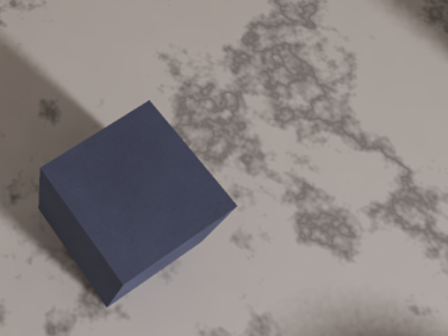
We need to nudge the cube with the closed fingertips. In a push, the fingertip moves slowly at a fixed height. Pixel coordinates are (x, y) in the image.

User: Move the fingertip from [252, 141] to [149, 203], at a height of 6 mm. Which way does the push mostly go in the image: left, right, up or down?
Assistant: left

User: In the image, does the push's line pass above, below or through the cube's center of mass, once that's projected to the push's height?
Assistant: Through it

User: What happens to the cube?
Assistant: It slides along with almost no turn.
